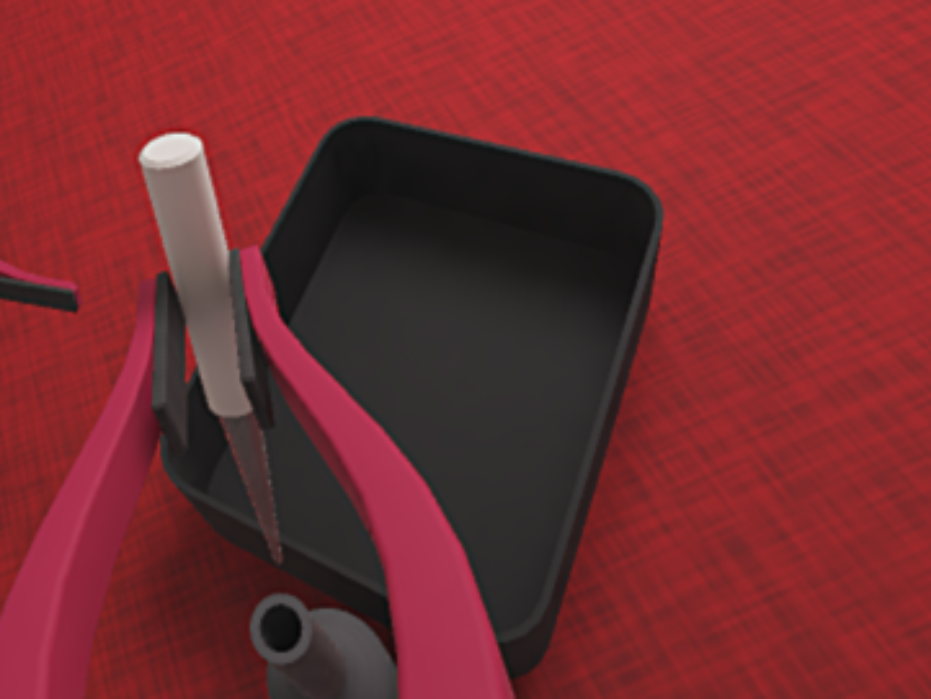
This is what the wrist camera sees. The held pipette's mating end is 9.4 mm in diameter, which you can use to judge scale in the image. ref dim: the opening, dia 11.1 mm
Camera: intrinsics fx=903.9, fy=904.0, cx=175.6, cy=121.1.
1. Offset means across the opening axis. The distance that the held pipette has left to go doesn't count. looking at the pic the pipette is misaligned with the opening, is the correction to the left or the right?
to the left
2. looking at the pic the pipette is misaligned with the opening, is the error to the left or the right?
to the right
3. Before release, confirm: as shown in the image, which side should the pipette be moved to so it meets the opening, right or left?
Left
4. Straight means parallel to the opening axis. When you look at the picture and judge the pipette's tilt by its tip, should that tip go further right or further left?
The tip should go further right.
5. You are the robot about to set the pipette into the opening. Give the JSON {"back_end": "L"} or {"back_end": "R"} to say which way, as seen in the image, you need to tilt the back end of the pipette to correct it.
{"back_end": "L"}
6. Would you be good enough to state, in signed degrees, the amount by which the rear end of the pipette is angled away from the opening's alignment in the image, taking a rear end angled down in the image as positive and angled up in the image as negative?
-22.0°
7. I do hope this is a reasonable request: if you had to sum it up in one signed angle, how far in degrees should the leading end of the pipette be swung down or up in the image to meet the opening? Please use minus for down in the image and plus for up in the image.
+22.0°
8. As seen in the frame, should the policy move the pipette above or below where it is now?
Below
